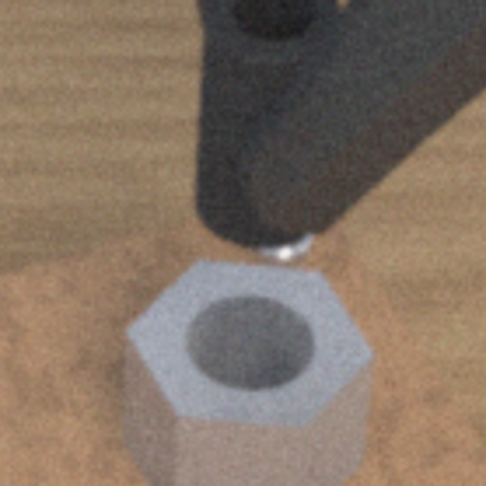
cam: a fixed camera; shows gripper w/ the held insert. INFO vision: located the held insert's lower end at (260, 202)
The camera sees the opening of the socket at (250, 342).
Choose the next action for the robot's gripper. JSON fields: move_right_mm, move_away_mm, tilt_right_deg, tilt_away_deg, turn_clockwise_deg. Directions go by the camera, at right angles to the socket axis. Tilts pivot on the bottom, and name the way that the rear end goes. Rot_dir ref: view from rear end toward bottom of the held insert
{"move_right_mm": 0.0, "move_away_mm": -0.1, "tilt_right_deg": 0, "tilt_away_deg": 0, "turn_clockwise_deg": 0}
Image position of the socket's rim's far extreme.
(253, 295)
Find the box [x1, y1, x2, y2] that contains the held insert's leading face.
[193, 155, 326, 249]
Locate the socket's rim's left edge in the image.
(185, 338)
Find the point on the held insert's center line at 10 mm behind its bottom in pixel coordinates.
(267, 99)
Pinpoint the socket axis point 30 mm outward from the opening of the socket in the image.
(272, 40)
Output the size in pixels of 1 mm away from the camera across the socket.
9.6
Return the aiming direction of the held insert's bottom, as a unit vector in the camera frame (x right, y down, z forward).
[-0.03, 0.56, 0.82]
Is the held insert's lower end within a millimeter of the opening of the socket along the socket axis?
no
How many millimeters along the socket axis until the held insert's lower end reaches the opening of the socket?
14.5 mm
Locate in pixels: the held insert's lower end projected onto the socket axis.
(260, 202)
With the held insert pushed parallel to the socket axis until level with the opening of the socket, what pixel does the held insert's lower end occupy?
(249, 342)
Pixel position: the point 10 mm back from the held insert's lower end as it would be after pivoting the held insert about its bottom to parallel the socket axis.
(267, 99)
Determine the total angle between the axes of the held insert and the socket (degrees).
0
